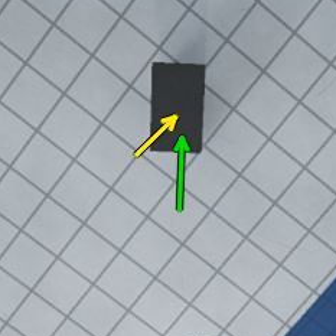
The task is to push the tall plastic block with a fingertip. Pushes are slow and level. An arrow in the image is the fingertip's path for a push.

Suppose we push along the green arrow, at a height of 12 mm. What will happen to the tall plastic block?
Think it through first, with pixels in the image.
The push goes from [179, 209] to [182, 138].
In the image, it goes mostly up.
The center of mass is at [180, 108].
The push's line passes through the center of mass.
Pushing up, through the center of mass, slides it with almost no turn.
Answer: It slides along with almost no turn.
